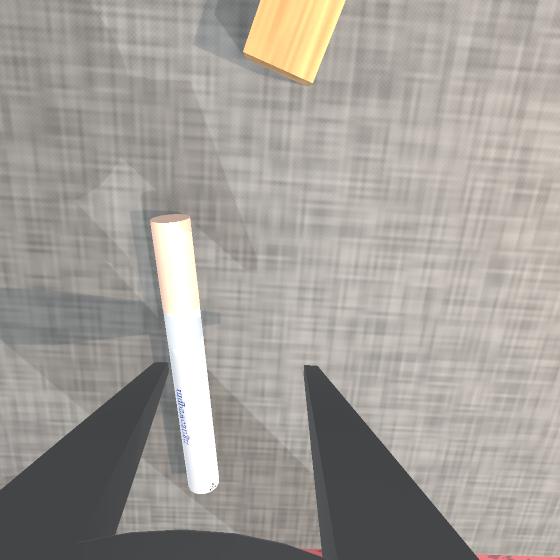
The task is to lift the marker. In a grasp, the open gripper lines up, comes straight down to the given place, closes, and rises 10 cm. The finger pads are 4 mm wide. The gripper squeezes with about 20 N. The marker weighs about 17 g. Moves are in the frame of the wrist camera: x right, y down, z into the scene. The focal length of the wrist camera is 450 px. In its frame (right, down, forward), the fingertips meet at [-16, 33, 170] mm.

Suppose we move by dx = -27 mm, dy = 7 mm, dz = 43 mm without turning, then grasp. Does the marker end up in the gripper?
Yes

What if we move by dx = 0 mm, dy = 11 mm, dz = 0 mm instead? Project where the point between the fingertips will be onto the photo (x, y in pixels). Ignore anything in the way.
[236, 396]
